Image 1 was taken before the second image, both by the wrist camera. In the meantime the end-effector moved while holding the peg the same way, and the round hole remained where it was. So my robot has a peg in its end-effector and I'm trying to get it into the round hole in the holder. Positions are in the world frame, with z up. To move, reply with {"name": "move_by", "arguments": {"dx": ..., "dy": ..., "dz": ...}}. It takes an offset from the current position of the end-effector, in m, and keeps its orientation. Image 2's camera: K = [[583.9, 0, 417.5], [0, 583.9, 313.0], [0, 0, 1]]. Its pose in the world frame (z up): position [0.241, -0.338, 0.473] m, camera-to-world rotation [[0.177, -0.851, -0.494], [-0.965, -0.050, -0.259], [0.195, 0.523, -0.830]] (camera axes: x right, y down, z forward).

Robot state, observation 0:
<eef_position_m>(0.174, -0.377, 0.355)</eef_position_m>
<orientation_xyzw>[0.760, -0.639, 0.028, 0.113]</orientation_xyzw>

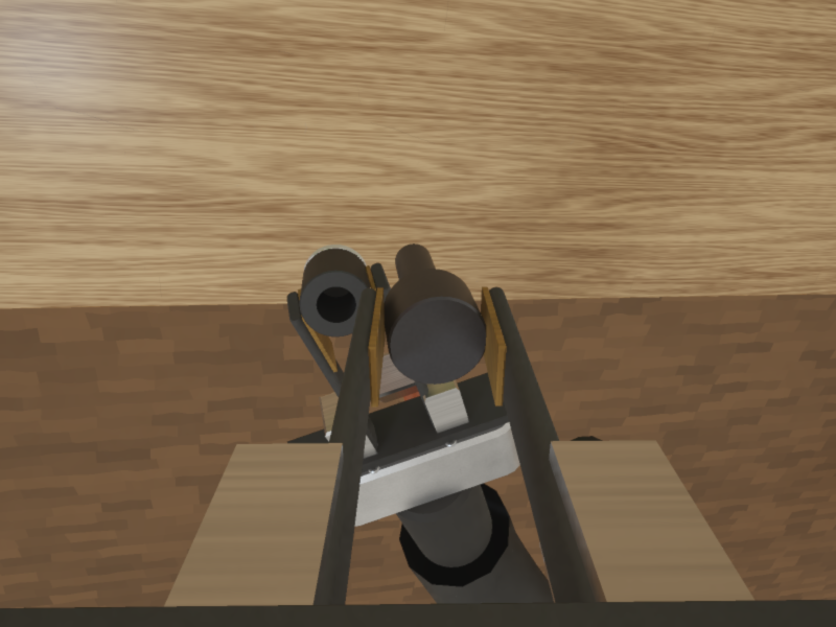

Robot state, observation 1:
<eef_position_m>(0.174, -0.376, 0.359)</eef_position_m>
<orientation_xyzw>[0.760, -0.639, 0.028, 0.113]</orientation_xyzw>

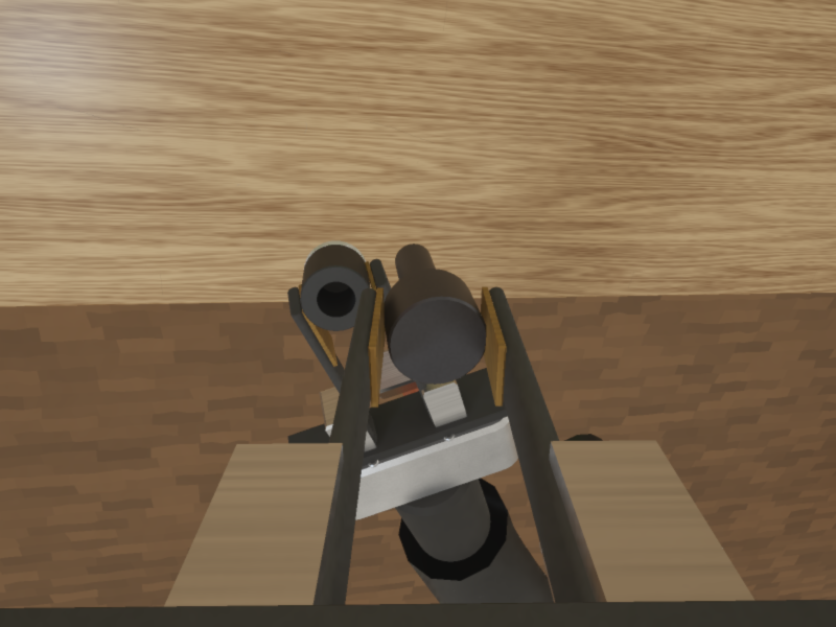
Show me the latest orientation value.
[0.760, -0.639, 0.028, 0.113]

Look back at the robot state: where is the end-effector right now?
(0.174, -0.376, 0.359)

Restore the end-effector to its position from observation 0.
{"name": "move_by", "arguments": {"dx": 0.000, "dy": -0.001, "dz": -0.004}}
